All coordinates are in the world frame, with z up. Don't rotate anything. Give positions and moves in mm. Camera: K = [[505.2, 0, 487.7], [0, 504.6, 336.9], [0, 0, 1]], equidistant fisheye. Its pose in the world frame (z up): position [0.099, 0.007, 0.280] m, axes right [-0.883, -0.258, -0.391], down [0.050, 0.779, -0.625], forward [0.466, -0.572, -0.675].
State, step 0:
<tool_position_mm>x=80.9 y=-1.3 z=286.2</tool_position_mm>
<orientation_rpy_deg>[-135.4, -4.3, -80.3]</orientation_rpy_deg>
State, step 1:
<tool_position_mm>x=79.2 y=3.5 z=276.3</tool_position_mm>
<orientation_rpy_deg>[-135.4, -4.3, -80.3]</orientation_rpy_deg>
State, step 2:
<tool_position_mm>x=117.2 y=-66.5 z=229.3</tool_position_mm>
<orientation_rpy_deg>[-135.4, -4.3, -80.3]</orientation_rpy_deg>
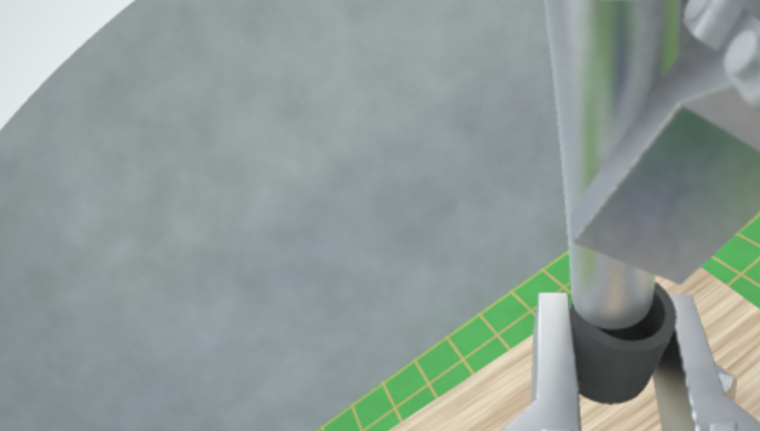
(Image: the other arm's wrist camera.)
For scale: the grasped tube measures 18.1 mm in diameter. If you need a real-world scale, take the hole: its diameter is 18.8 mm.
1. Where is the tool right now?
x=117.2 y=-66.5 z=229.3
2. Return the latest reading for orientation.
[-135.4, -4.3, -80.3]
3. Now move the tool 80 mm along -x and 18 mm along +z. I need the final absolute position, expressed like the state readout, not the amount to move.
x=37.2 y=-66.5 z=247.3
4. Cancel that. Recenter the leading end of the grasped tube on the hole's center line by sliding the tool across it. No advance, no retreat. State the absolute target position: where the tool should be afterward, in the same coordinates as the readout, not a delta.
x=113.9 y=-65.4 z=227.8
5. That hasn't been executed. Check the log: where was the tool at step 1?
x=79.2 y=3.5 z=276.3
